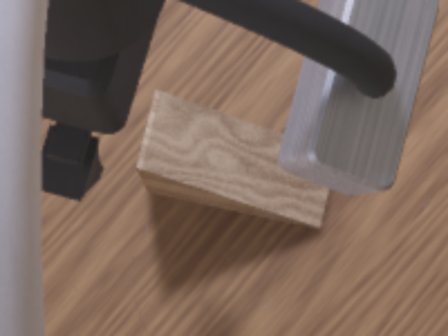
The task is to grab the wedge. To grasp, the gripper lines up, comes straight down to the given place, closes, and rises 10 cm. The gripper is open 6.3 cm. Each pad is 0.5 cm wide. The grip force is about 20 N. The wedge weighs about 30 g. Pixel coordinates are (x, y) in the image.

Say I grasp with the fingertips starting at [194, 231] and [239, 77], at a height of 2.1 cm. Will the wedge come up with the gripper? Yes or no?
Yes
